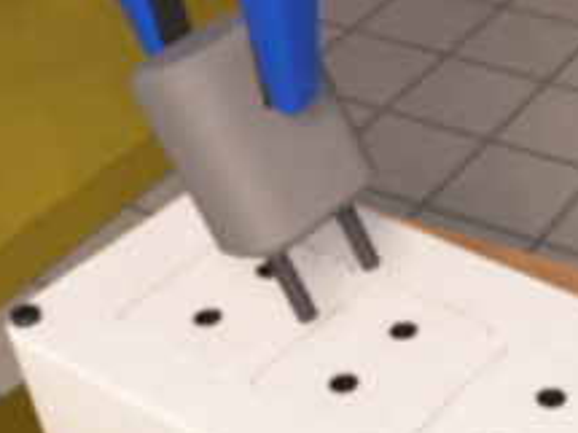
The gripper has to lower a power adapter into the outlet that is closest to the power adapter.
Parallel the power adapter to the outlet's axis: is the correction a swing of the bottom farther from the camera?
Yes
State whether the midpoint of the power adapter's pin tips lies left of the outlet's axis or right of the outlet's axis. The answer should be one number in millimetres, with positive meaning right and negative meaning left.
-4
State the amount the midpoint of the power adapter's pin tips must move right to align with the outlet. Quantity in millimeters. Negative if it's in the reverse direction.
+4
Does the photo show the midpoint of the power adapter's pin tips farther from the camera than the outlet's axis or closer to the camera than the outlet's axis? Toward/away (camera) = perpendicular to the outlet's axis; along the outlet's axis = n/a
Farther
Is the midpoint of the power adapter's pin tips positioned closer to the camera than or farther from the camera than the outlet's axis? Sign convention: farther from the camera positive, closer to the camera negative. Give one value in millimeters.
+6
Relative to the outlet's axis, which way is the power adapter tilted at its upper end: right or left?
Left
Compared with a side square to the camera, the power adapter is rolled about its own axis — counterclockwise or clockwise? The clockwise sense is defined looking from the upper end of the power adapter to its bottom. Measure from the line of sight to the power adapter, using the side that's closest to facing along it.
Counterclockwise
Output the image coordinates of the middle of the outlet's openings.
[374, 356]
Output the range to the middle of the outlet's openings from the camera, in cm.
29.5 cm
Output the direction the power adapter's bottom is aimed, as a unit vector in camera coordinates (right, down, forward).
[0.35, 0.83, 0.44]
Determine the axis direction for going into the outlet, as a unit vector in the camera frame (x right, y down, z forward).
[-0.01, 0.76, 0.65]
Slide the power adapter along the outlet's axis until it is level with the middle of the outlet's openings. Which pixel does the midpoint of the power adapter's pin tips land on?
[349, 339]
